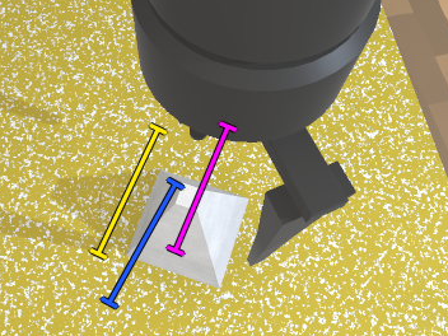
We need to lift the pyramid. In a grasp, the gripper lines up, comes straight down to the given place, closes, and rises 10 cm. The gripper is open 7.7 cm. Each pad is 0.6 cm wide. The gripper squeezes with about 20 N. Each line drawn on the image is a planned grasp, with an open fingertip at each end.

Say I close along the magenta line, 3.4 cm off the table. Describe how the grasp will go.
It's held firmly, and lifts cleanly.
